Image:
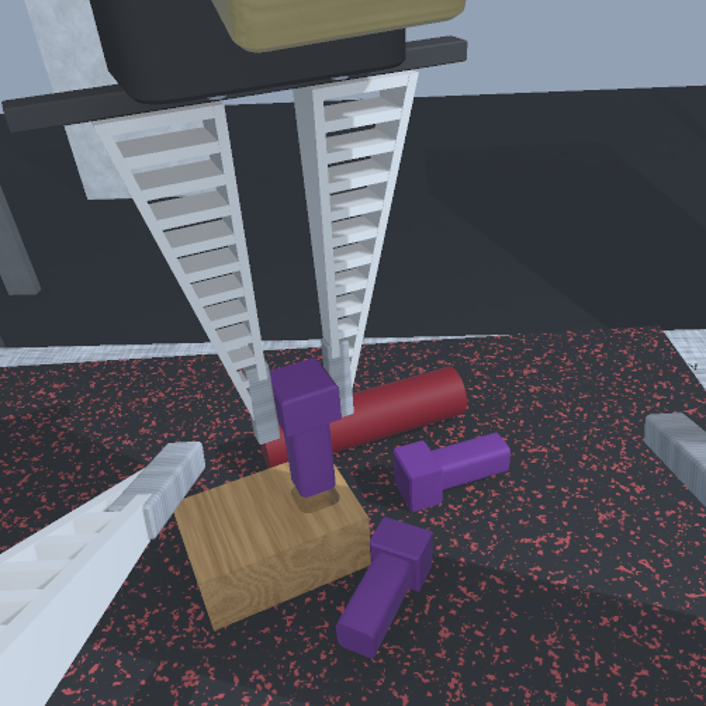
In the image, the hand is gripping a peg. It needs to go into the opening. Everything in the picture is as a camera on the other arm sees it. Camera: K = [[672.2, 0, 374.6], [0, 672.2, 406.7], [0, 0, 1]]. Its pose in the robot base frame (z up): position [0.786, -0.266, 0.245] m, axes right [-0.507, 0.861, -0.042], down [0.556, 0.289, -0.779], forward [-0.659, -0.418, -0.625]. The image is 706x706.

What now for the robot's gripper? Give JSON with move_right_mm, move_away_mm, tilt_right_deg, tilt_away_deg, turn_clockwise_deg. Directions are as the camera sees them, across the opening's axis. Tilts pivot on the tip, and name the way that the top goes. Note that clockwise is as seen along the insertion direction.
{"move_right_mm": 0.0, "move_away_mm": 0.1, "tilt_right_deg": 0, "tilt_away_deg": 0, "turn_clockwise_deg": 0}

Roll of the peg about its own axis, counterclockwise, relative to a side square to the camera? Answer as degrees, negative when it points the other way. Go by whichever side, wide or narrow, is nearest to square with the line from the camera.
+16

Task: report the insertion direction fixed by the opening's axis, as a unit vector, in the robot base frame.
[0.00, 0.00, -1.00]

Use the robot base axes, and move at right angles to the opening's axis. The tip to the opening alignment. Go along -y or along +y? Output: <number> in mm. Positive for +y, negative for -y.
-0.1

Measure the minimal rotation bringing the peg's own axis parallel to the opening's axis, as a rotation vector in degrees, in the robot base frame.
[0, 0, 0]

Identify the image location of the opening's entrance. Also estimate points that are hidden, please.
(315, 494)

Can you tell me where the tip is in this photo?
(313, 480)

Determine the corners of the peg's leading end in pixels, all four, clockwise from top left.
(289, 475), (323, 463), (338, 486), (302, 499)

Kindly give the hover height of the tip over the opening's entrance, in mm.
8.7 mm

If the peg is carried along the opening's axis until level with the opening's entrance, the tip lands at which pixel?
(315, 494)
